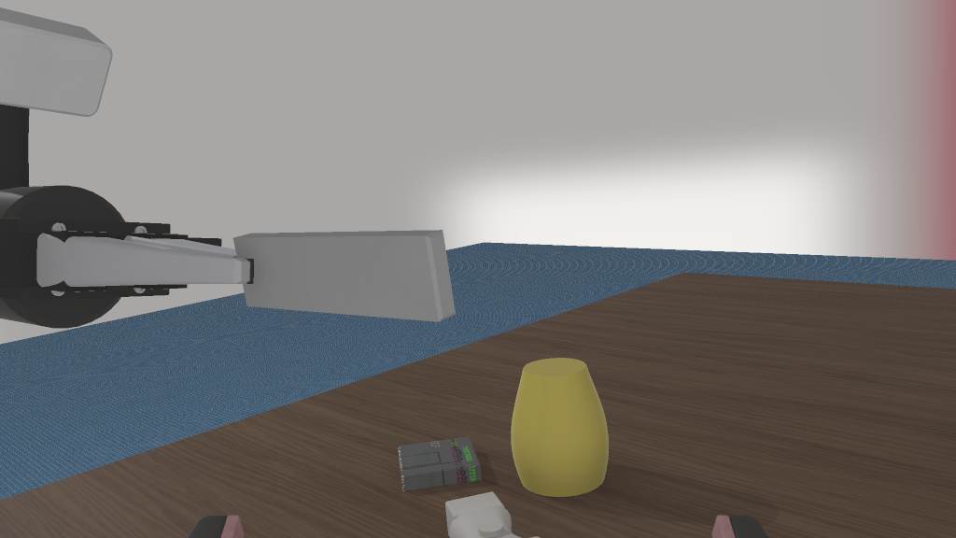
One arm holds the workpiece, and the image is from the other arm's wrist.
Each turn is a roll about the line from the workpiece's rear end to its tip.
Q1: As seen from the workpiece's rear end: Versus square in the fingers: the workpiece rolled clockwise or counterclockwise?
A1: Clockwise

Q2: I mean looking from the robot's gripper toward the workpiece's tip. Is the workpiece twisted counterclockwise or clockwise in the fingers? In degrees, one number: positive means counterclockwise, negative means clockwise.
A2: -14

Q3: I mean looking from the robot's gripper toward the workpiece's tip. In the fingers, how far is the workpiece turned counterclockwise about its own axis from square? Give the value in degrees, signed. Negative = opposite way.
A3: -14

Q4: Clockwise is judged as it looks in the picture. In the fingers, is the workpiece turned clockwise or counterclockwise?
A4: Counterclockwise
